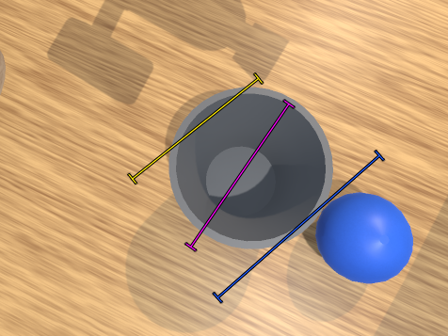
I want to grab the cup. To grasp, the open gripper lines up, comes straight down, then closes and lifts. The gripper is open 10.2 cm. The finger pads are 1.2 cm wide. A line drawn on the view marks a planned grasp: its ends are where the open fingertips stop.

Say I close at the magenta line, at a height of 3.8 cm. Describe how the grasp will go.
It's held firmly, and lifts cleanly.
